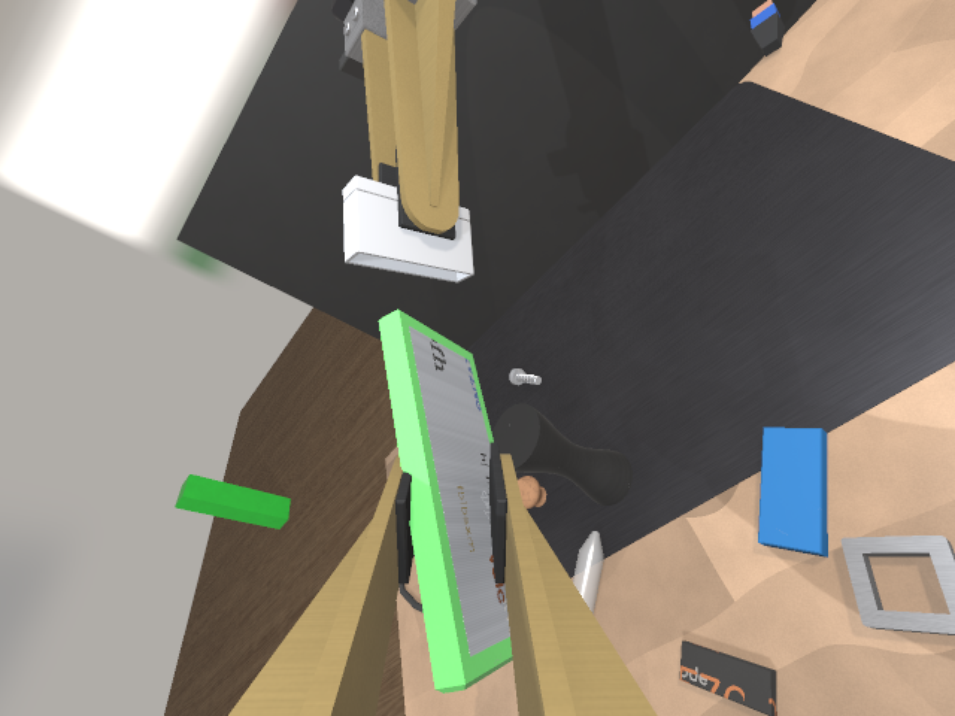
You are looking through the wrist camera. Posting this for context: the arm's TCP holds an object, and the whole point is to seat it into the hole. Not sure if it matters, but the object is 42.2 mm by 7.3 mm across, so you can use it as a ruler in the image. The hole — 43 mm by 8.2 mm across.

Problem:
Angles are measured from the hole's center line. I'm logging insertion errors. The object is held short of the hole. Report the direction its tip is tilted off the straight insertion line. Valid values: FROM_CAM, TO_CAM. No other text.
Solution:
FROM_CAM

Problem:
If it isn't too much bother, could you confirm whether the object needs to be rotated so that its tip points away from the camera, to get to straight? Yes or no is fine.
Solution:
No

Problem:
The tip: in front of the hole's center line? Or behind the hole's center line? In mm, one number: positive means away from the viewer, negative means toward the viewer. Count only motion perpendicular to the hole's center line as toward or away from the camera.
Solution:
-7.0

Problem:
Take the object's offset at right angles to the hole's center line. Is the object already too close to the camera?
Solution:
Yes

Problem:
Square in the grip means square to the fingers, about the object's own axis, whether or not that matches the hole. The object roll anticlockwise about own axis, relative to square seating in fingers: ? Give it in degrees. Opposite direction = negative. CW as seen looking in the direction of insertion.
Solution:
30.8

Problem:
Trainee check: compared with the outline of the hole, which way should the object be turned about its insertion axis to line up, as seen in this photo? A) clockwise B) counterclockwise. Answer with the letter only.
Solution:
B

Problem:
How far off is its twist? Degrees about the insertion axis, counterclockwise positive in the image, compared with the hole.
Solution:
-25.1

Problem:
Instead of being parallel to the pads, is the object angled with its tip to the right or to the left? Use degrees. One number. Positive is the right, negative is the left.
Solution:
-12.2

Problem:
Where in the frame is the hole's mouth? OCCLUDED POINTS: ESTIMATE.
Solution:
[413, 268]

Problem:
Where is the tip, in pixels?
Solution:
[429, 336]

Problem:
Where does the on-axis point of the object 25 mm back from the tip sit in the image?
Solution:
[444, 407]

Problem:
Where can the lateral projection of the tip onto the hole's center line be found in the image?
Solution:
[417, 341]

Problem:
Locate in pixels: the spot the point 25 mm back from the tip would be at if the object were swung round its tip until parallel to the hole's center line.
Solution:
[434, 413]

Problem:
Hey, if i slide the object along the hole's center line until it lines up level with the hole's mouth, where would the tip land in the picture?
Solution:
[425, 260]
